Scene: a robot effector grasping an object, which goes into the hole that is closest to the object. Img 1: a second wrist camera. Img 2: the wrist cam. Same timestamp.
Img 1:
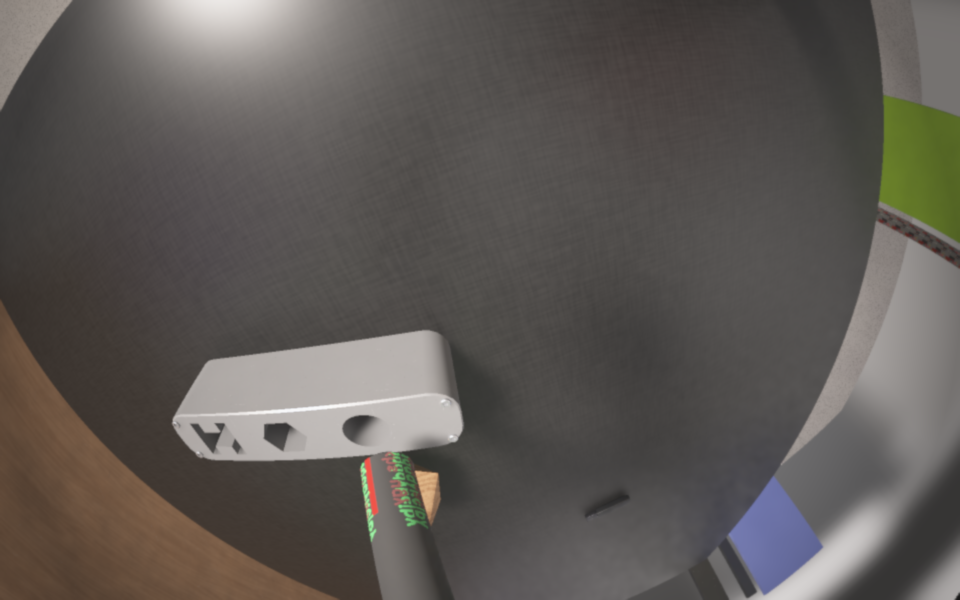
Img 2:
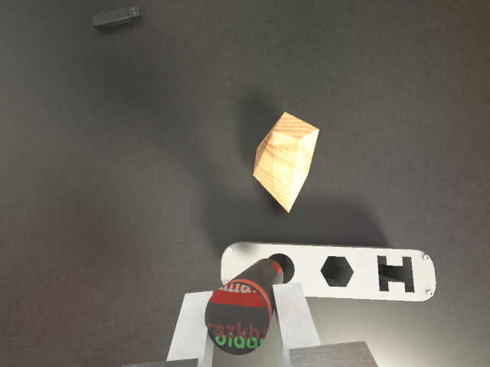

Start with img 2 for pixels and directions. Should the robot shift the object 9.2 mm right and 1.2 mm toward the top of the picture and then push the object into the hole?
Not yet. Swing the object's tail end 10° right, pivoting on its tip. Then make that move, and guide it straight in.

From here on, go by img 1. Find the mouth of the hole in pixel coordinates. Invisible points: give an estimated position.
[366, 431]

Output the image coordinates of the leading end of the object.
[386, 464]

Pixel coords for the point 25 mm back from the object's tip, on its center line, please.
[398, 522]

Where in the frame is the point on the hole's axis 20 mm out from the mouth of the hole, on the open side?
[364, 471]

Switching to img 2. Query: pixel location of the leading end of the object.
[267, 274]

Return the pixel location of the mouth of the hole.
[279, 269]

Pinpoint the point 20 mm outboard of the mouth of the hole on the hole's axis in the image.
[282, 273]

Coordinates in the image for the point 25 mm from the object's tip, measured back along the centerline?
[261, 282]

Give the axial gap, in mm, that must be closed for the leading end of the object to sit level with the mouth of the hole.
19.1 mm

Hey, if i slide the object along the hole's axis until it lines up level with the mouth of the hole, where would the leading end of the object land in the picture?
[265, 270]

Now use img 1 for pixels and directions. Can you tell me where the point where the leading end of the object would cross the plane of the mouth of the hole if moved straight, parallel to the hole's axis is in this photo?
[387, 426]

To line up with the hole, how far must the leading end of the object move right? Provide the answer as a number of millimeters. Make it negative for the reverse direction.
-8.2

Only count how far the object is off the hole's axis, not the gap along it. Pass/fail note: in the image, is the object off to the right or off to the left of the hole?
Off to the right
